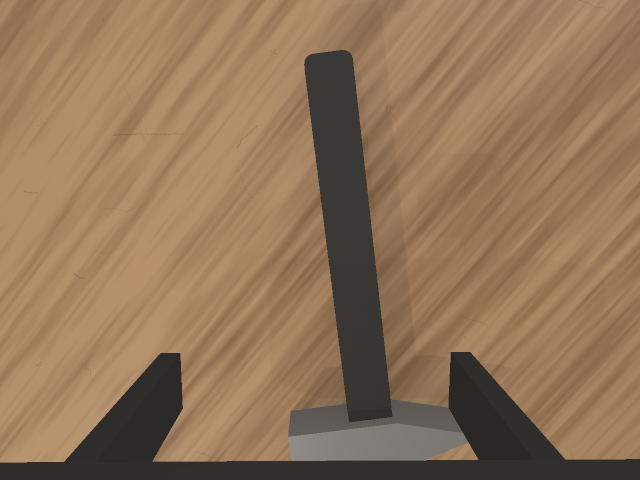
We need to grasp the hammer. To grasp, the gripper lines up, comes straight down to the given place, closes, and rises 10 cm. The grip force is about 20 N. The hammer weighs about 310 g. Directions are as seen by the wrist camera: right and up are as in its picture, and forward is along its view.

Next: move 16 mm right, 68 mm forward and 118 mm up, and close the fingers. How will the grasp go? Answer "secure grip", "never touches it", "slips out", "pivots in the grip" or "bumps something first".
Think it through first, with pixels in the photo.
Open fingertips: (268, 54) and (441, 54)
Their height above the table: 9 mm
Way in: clear.
The fingers overlap it by 8 mm from their tips.
Width at the pads: 19 mm
Once gripped, the pads press on it head-on.
Weight: about 310 g
Center of mass: (363, 415), 162 mm horizontally from the middle of where it's gripped
That's more twist than the pads can resist.
Answer: pivots in the grip
